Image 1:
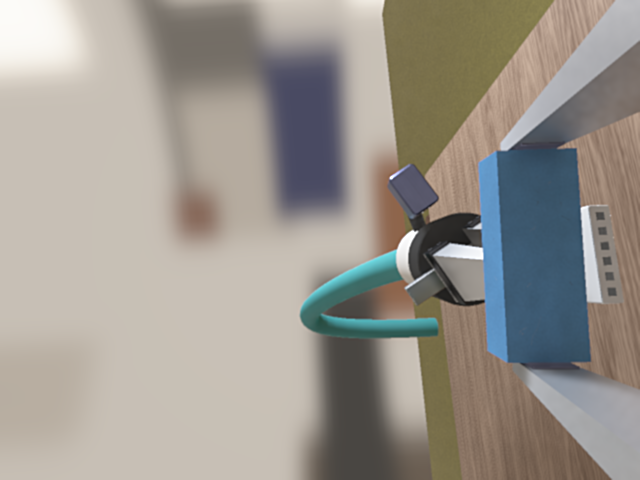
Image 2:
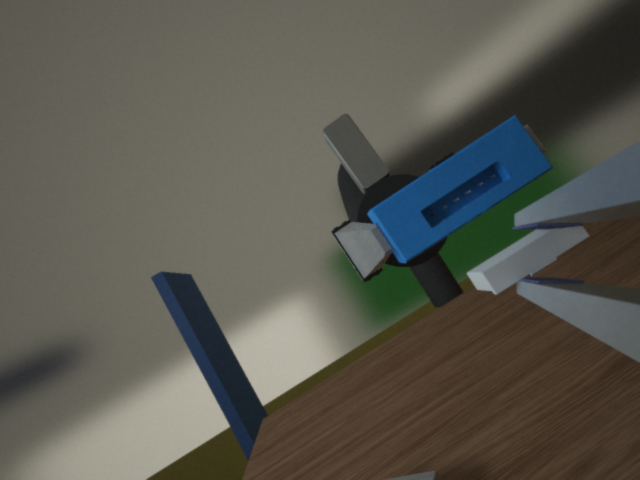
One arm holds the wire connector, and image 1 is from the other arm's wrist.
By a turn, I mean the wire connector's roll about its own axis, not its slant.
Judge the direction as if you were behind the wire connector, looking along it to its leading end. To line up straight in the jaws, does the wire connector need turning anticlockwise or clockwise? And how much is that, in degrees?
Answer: clockwise, 31°
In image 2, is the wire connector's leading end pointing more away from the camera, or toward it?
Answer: away
